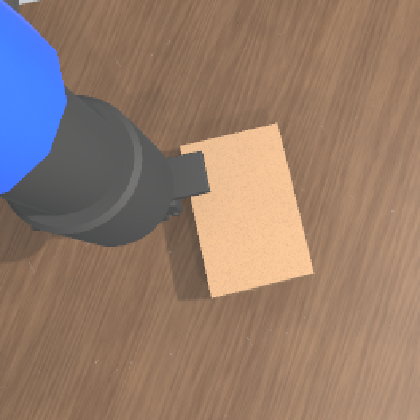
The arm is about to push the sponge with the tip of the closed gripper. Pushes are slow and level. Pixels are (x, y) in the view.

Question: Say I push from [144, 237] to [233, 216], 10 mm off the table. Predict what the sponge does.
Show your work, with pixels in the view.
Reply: In the view, it goes mostly right.
The center of mass is at [248, 211].
The push's line passes through the center of mass.
Pushing right, through the center of mass, slides it with almost no turn.
Answer: It slides along with almost no turn.
